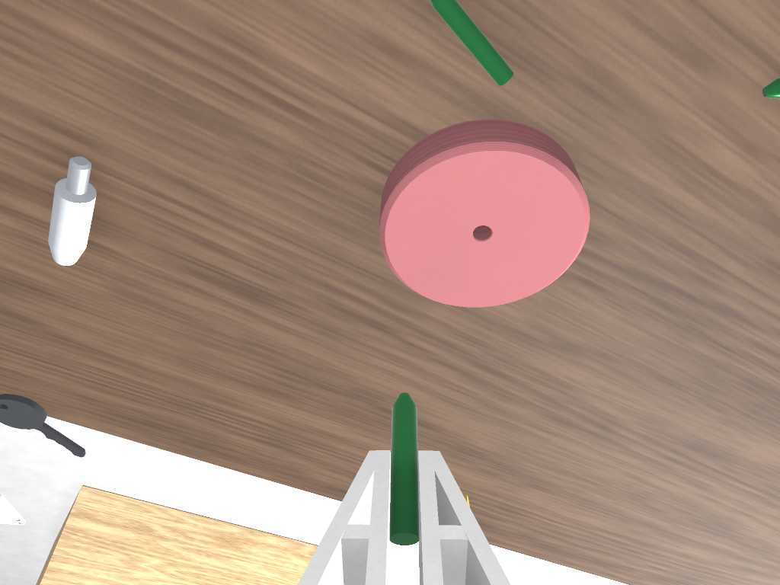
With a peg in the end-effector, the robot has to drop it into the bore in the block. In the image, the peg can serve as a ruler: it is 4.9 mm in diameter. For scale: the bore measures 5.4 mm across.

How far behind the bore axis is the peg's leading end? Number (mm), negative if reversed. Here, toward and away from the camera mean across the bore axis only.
-12
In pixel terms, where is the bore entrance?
(482, 233)
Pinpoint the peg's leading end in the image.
(404, 396)
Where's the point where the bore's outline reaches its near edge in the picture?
(482, 226)
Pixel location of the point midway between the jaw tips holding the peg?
(404, 478)
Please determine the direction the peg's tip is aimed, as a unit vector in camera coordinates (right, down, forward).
[0.01, -0.69, 0.72]
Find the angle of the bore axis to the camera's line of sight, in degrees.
39°
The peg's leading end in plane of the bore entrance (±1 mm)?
No
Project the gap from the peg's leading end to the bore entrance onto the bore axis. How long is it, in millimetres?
64 mm
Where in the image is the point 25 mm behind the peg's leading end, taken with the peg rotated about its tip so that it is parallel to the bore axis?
(404, 518)
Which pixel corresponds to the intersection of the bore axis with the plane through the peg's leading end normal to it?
(511, 423)
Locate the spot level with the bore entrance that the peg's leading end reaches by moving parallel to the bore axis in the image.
(404, 207)
